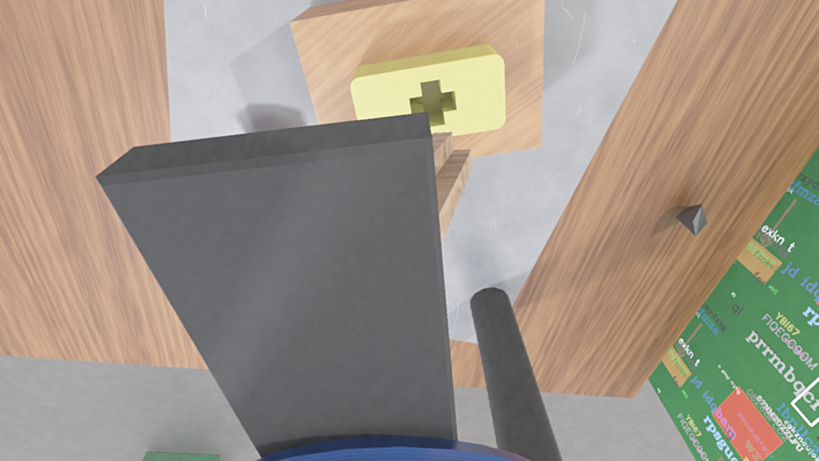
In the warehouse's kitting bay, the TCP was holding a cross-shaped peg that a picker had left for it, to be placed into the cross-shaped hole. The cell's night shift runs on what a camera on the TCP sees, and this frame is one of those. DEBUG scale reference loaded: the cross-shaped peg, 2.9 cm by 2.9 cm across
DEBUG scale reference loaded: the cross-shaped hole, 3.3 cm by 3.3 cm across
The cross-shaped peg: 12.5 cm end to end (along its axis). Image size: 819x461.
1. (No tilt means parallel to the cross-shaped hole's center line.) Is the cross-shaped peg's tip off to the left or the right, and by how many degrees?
The right, 11°
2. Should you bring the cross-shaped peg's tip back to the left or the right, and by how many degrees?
The left, 11°
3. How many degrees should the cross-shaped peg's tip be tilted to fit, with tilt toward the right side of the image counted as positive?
-11°
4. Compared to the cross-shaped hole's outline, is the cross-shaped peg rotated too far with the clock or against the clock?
with
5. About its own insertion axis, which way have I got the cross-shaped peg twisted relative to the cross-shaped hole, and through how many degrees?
Clockwise, through 3 degrees.
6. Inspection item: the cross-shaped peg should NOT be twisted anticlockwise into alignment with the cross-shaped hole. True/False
False
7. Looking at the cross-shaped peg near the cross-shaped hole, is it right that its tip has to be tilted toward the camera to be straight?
Yes
